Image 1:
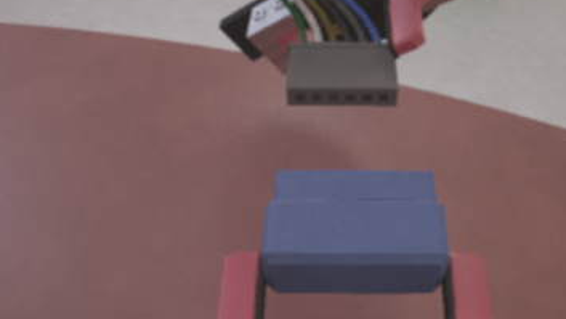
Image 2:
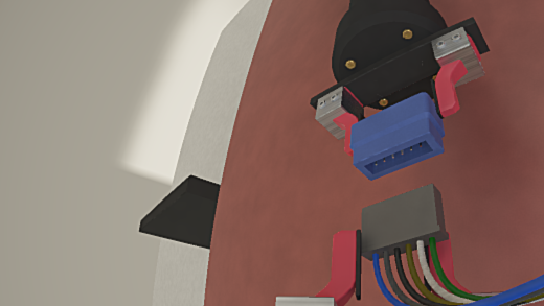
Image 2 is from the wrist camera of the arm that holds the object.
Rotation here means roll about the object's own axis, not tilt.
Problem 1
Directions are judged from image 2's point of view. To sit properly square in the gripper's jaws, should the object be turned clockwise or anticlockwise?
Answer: clockwise

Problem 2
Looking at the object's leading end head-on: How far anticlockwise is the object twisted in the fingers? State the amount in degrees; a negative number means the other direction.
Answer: -32

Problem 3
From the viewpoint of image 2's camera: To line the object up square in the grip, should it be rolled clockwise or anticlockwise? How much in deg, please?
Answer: clockwise, 32°

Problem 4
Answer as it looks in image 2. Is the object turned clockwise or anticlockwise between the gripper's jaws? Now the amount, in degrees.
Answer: anticlockwise, 32°
